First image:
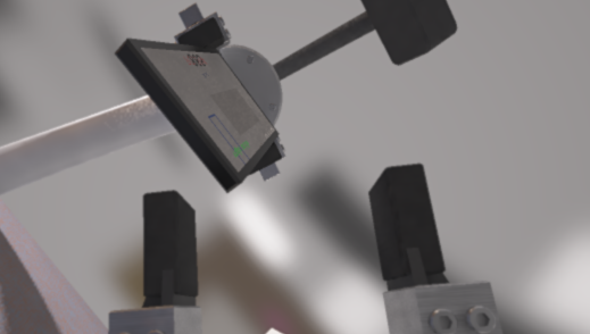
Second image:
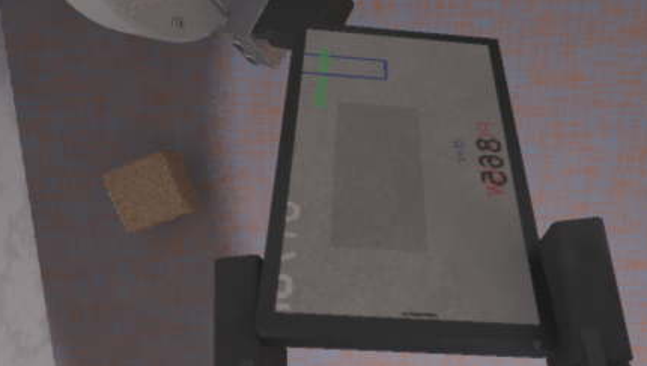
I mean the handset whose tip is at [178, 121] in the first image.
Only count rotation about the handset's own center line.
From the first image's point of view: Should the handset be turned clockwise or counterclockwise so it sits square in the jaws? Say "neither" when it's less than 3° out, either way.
clockwise
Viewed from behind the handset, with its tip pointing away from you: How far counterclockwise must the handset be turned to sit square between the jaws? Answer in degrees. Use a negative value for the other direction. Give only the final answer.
12
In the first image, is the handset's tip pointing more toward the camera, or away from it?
toward
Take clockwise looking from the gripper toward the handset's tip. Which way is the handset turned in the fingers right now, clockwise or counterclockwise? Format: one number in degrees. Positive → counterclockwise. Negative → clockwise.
-12
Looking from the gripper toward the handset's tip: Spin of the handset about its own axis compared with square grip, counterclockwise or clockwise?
clockwise
